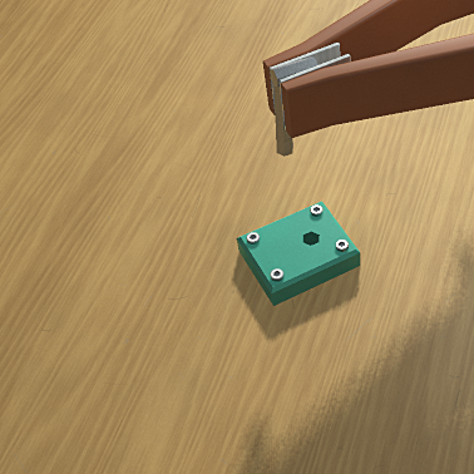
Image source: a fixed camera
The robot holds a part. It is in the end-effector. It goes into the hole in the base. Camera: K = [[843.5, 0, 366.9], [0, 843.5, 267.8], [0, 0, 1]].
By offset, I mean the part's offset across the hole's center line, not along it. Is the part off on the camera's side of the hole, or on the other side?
the other side
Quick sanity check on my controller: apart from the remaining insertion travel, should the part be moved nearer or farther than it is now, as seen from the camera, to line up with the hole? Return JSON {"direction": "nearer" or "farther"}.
{"direction": "nearer"}
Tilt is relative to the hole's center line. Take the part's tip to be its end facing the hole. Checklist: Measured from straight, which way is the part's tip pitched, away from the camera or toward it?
The tip is pitched 1.6° toward the camera.
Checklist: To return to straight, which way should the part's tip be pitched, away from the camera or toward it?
The tip should be pitched 1.6° away from the camera.
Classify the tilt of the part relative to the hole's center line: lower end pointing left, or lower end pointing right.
left
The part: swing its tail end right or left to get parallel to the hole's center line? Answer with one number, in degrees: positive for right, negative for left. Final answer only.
-3.8
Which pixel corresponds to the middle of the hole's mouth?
(311, 238)
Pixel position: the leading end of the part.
(284, 150)
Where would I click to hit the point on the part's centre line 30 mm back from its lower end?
(283, 88)
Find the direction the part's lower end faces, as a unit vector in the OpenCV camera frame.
[-0.05, 0.63, 0.77]
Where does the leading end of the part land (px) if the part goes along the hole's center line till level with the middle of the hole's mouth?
(293, 219)
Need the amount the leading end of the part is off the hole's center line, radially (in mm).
12.9 mm
